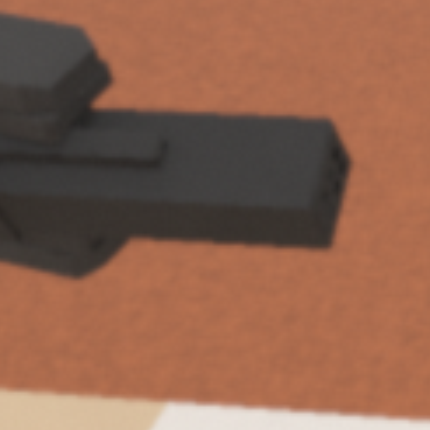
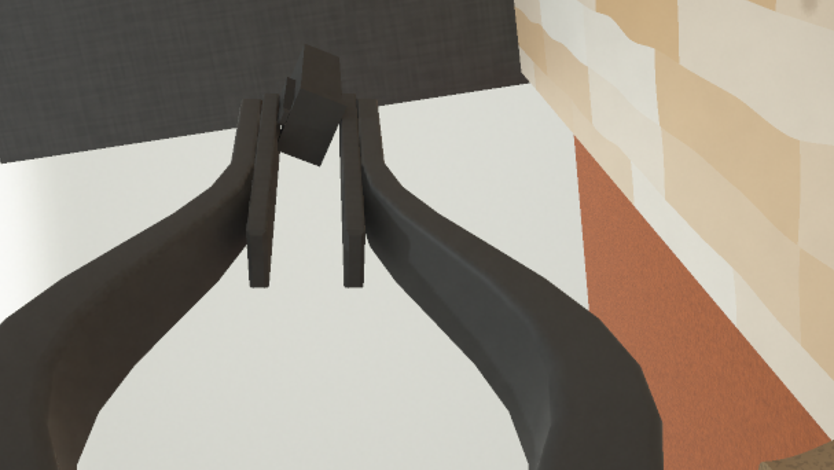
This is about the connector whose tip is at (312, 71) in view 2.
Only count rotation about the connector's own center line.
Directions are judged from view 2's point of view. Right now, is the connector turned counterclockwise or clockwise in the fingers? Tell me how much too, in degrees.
22.1 degrees clockwise
